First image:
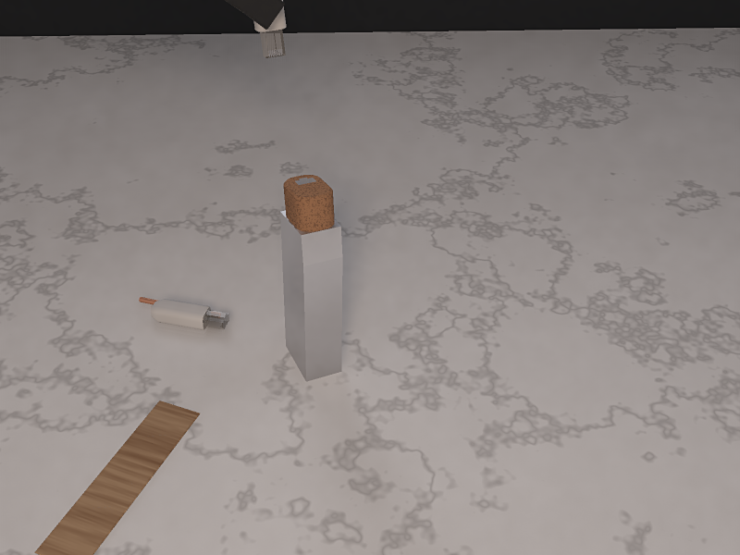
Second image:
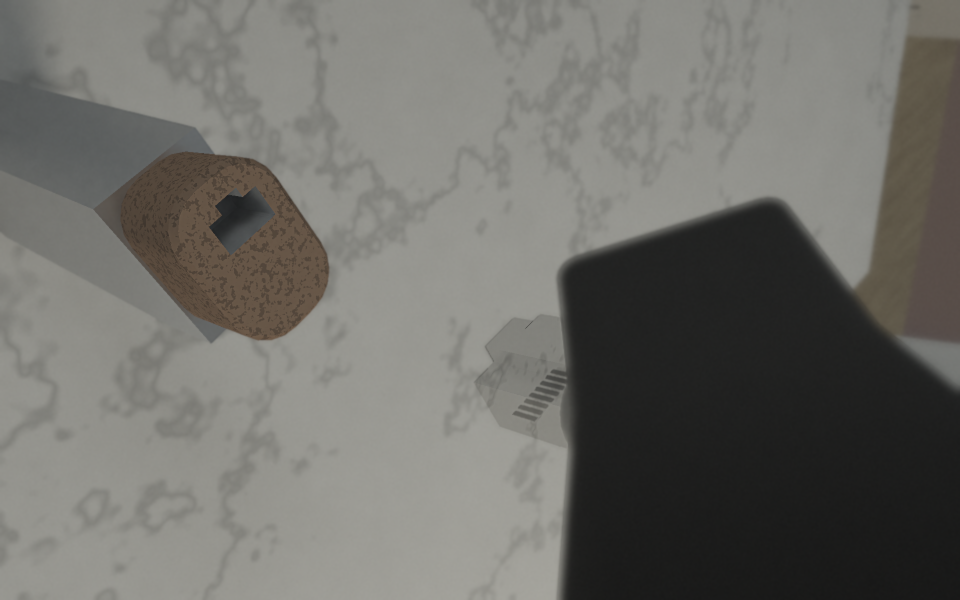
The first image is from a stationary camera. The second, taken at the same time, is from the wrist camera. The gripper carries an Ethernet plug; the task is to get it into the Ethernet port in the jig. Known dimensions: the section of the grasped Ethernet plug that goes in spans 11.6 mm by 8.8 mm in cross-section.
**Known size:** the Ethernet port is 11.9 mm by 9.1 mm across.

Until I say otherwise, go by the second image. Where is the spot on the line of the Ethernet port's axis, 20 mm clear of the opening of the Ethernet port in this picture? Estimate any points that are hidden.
x=302, y=232
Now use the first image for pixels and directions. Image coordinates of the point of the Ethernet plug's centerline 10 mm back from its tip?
x=272, y=38
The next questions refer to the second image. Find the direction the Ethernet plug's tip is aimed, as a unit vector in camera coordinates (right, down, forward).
[-0.64, -0.10, 0.76]
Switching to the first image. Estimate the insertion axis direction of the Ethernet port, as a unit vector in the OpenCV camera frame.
[0.03, 0.87, 0.50]
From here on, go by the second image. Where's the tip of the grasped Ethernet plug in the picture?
x=518, y=369
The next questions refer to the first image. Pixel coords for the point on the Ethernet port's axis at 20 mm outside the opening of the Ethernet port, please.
x=303, y=151
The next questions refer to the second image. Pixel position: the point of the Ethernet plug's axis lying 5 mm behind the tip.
x=550, y=376
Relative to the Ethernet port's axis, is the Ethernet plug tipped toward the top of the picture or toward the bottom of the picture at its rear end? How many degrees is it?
2.9° up
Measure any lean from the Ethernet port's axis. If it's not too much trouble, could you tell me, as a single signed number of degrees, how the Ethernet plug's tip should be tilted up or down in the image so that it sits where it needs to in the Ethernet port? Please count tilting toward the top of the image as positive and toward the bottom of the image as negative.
+2.9°
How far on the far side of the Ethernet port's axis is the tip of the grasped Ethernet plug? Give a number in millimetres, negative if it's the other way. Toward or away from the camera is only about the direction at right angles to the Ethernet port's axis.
-8
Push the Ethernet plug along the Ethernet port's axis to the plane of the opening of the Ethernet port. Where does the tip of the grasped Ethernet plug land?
x=189, y=267
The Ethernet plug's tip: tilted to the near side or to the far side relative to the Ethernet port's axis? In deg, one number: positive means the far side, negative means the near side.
6.2
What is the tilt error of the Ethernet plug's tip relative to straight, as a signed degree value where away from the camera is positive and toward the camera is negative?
+6.2°
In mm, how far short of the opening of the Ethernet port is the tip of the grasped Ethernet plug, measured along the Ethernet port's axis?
80 mm
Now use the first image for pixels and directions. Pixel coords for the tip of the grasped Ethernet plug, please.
x=274, y=56
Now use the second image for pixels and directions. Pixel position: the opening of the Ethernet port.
x=243, y=220
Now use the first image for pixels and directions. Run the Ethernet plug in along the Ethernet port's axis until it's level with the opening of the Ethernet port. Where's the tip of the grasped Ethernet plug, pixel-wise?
x=285, y=185
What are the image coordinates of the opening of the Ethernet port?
x=305, y=181
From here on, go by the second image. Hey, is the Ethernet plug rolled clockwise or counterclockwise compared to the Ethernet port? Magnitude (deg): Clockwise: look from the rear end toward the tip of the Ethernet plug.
4.9° clockwise
